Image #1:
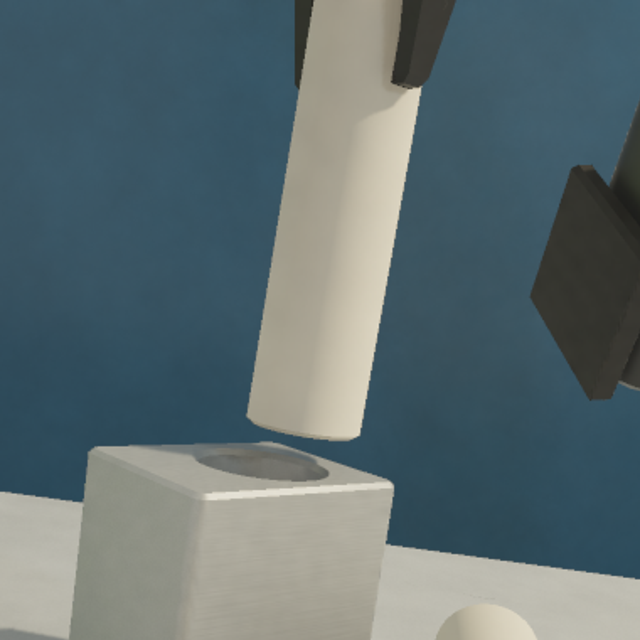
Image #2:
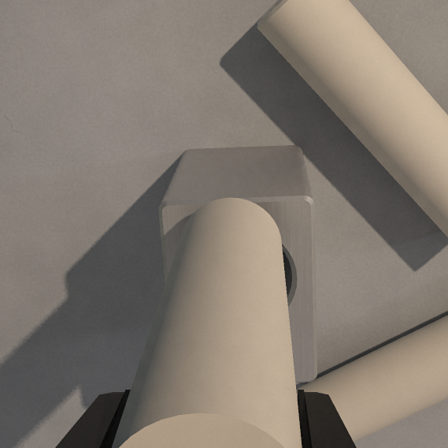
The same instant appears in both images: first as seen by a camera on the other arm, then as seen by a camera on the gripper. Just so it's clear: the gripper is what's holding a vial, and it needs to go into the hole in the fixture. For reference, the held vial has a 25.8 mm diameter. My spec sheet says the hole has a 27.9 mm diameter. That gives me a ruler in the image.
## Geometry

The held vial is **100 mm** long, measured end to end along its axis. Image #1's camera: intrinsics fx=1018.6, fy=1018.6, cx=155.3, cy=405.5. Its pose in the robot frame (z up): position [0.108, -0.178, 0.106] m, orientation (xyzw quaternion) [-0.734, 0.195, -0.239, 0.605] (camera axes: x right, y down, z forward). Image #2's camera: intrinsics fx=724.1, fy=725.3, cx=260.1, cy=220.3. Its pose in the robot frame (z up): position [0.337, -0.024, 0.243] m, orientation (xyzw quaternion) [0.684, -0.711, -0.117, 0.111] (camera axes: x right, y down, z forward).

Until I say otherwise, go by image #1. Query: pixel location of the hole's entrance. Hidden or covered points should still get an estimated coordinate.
(260, 463)
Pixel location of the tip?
(302, 429)
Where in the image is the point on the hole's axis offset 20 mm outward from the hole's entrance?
(272, 374)
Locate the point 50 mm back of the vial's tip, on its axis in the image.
(339, 208)
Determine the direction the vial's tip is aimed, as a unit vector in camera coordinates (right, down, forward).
[-0.15, 0.98, 0.14]
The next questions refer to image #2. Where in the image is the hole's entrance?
(241, 280)
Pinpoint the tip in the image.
(231, 245)
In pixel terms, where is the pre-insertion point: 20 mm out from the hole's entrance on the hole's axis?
(238, 312)
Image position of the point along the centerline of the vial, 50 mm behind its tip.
(222, 329)
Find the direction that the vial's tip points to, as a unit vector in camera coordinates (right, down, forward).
[0.00, -0.29, 0.96]
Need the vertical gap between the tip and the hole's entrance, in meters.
0.0074 m
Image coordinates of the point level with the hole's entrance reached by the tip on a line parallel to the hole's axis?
(232, 235)
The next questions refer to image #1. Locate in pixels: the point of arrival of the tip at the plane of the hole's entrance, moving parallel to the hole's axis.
(297, 460)
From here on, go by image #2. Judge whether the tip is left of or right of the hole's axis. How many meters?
Left, 0.0034 m
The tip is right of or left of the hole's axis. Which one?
Left
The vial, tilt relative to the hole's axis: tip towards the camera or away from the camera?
Away
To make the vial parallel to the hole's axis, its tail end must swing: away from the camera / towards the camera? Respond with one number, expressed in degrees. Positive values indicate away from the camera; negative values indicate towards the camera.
1.9
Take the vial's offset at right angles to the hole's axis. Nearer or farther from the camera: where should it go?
farther
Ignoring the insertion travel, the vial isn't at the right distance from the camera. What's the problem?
It's too close to the camera.
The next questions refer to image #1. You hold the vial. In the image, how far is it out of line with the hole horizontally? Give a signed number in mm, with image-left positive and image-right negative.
-8.2 mm
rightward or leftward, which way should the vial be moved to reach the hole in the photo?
leftward
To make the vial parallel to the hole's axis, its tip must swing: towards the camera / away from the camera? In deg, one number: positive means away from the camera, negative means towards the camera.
1.0
